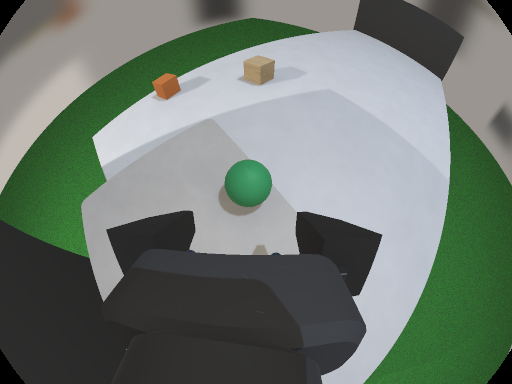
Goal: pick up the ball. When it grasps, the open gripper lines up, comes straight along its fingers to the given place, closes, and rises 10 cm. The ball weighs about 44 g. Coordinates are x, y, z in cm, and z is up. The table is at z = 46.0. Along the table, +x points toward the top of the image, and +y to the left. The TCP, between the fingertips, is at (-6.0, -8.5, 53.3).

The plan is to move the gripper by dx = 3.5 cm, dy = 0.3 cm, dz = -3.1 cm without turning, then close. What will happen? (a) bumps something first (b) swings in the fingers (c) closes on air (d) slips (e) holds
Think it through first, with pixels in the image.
Open fingertips: (205, 197) and (283, 198)
Their height above the table: 4.2 cm
Way in: clear.
Between the pads: nothing. They close 0.3 cm short of it.
Answer: c
